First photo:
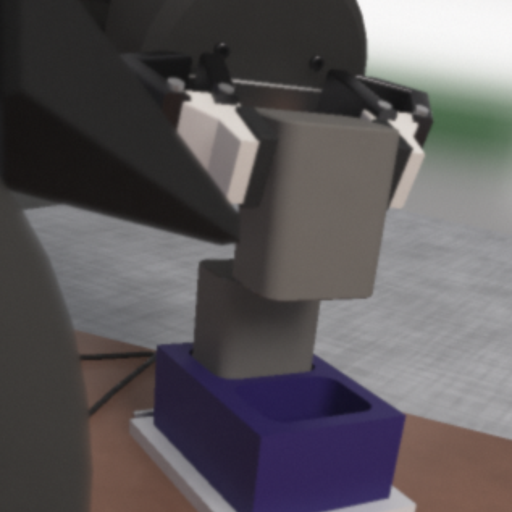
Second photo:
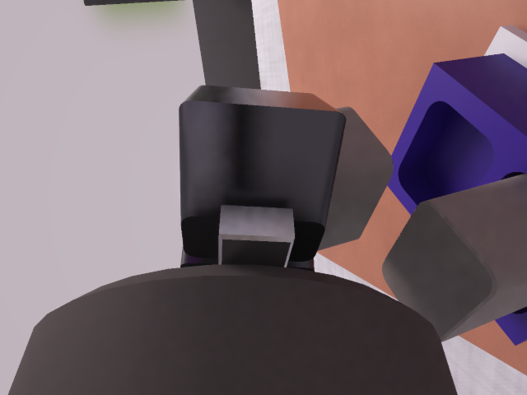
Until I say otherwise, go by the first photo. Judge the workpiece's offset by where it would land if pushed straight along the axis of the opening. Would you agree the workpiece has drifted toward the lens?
Yes

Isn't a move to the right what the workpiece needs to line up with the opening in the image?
Yes

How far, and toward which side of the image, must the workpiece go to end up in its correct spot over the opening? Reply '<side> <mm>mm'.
right 5.2mm

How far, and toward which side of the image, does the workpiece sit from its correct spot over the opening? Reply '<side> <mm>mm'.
left 5.2mm
